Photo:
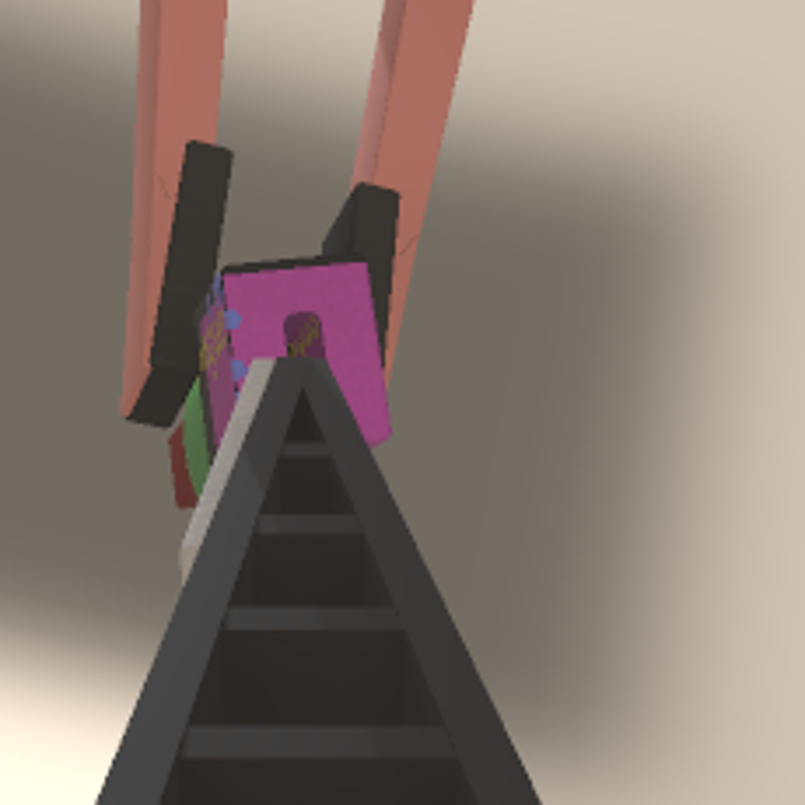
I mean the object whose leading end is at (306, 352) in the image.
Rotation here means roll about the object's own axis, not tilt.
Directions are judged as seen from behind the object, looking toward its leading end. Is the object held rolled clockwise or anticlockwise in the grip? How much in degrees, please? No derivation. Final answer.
Clockwise, 18 degrees
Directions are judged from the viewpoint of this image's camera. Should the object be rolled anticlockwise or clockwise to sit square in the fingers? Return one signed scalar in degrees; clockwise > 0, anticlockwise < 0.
18
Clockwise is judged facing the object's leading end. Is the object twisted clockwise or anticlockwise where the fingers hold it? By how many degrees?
Anticlockwise, 18 degrees
